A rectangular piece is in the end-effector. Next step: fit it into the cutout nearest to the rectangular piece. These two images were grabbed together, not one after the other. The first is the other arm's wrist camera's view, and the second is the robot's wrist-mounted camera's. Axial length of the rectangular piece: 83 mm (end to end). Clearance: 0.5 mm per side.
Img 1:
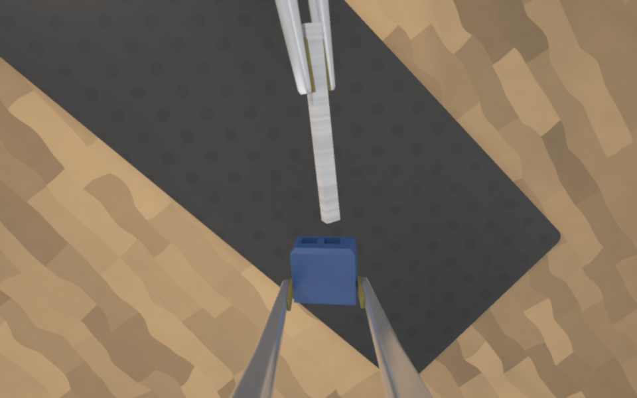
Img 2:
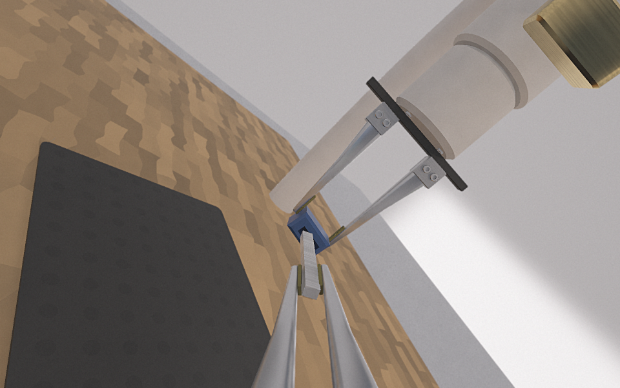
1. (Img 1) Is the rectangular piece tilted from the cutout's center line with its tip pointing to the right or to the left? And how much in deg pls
right, 3 degrees
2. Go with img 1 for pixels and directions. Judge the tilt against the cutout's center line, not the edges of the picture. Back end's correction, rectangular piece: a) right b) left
a
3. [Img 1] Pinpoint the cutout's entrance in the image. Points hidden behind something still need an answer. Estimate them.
[332, 241]
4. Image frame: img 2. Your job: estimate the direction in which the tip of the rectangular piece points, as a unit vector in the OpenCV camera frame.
[-0.04, -0.19, 0.98]
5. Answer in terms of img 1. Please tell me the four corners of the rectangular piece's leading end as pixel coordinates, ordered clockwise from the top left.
[321, 220], [334, 216], [340, 219], [327, 223]
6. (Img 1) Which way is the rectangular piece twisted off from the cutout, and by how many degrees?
Counterclockwise, 35°
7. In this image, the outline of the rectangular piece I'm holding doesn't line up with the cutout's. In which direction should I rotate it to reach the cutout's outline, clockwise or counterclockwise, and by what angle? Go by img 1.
Clockwise, 35°.
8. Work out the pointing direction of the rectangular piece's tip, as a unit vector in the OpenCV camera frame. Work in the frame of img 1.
[0.11, 0.94, 0.33]
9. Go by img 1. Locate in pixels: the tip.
[330, 220]
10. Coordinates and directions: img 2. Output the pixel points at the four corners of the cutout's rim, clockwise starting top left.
[297, 230], [304, 226], [310, 235], [303, 239]
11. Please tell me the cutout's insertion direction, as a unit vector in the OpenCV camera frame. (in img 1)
[0.05, 0.94, 0.33]
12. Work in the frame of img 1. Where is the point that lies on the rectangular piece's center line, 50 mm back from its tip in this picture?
[319, 110]
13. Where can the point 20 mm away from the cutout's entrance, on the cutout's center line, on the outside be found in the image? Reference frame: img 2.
[303, 240]
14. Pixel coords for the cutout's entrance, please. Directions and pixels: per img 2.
[304, 232]
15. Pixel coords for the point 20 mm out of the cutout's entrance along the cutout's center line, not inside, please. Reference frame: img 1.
[330, 202]
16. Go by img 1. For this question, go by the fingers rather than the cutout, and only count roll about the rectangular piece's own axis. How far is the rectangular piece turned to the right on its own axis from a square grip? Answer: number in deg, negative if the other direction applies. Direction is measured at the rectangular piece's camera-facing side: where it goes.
-22
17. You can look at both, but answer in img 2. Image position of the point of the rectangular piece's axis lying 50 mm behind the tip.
[308, 263]
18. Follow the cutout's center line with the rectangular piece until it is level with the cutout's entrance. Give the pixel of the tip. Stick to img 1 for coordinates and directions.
[331, 242]
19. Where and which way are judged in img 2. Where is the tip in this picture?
[306, 235]
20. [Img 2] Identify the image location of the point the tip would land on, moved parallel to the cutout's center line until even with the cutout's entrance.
[306, 231]
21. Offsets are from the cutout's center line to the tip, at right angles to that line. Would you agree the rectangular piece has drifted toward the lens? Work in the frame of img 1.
Yes
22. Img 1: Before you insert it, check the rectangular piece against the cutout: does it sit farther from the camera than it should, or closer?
Closer
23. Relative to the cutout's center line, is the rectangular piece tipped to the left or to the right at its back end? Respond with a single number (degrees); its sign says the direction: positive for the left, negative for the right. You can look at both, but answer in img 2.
-2
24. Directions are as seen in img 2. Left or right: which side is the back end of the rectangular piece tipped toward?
Right
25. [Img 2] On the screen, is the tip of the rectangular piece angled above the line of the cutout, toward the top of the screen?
Yes
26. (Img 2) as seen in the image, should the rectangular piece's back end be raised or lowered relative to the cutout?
it should be raised.
